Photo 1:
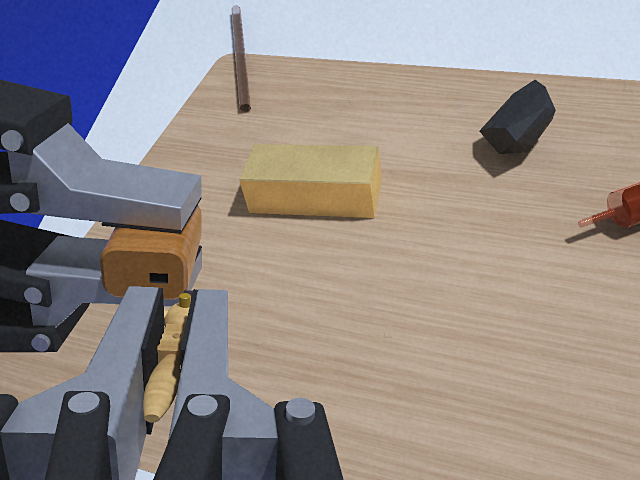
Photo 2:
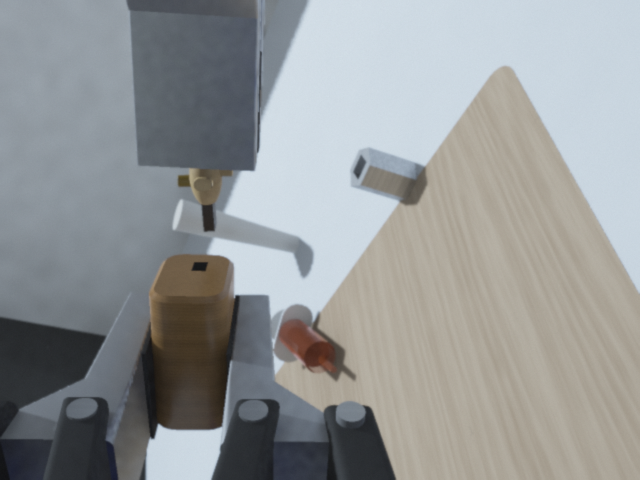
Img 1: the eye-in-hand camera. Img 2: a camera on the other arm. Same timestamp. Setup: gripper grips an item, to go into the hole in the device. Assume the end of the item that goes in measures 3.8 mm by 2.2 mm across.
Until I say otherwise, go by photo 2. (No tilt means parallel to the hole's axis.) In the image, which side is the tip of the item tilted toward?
Right

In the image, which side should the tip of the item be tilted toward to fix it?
Left

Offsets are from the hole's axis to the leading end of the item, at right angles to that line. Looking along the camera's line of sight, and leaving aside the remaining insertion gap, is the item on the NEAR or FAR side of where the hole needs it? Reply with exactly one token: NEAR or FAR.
FAR
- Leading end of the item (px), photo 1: (192, 294)
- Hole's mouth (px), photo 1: (158, 278)
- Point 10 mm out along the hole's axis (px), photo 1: (150, 301)
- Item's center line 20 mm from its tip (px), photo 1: (176, 342)
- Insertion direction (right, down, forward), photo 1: [-0.04, -0.46, 0.88]
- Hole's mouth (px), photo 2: (199, 266)
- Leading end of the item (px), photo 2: (210, 228)
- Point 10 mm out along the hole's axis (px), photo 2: (198, 218)
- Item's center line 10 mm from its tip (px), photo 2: (206, 181)
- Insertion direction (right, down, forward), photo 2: [-0.04, 0.92, 0.38]
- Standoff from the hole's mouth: 4.7 mm
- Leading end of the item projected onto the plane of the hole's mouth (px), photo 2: (210, 249)
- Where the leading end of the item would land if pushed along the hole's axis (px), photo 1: (195, 284)
